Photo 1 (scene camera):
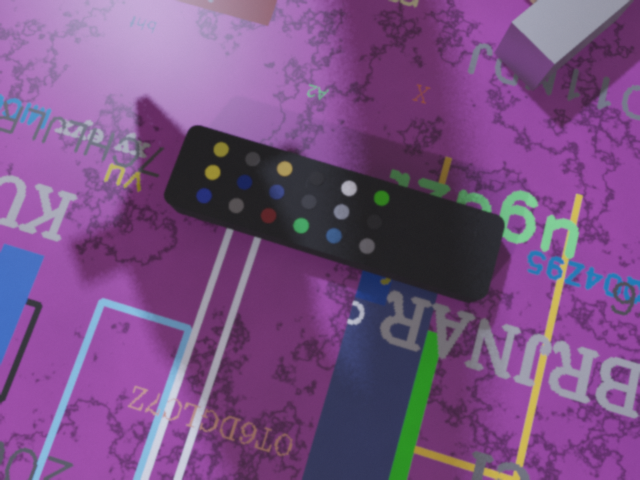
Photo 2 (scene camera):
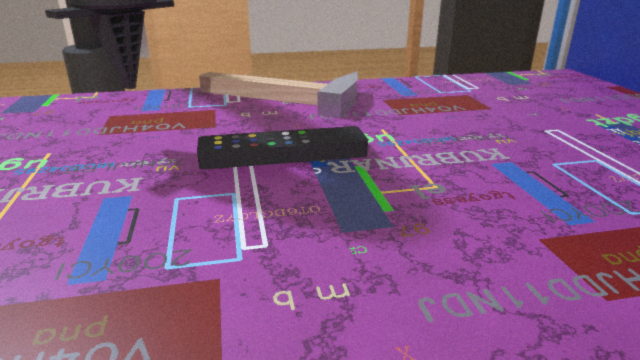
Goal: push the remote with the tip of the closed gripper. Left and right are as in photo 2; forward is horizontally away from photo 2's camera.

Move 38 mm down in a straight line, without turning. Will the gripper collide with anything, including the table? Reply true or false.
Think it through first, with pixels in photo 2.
Path of the gripper's tip: (129, 88) to (136, 125)
Height above the table: 56 mm to 18 mm
Nothing is in the way.
Answer: false
